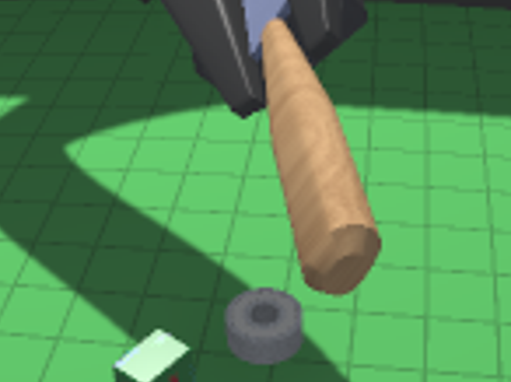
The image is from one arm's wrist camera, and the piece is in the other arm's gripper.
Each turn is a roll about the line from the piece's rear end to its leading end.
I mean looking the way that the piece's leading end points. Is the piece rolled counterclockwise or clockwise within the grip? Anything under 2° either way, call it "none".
Clockwise
